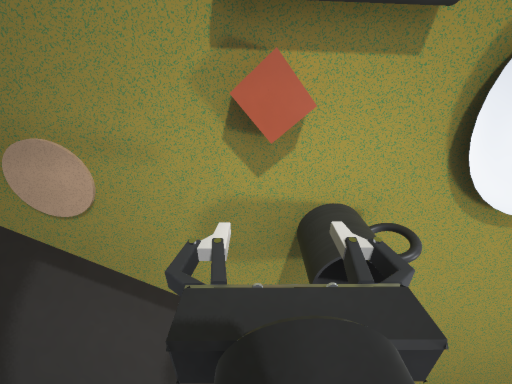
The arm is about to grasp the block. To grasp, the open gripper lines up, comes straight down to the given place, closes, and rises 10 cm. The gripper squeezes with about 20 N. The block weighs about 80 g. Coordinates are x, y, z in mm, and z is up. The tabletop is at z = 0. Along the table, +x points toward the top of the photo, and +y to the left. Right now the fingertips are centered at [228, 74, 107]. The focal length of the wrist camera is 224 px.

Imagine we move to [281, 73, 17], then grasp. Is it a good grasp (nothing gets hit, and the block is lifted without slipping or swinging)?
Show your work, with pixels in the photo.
Open fingertips: [238, 128] and [311, 127]
Their height above the table: 17 mm
Way in: clear.
The fingers overlap it by 13 mm from their tips.
They meet a corner or a slope.
That's too steep for friction to hold.
Answer: No
